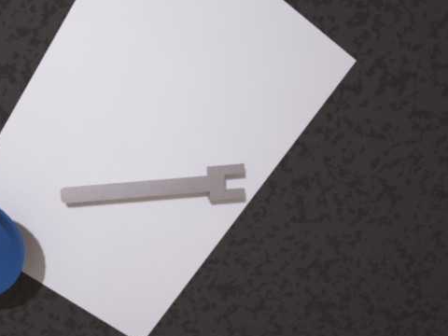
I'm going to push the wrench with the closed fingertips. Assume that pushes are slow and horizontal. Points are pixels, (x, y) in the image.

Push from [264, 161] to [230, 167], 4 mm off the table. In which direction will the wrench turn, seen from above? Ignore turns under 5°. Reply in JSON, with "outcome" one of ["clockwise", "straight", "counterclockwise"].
{"outcome": "straight"}
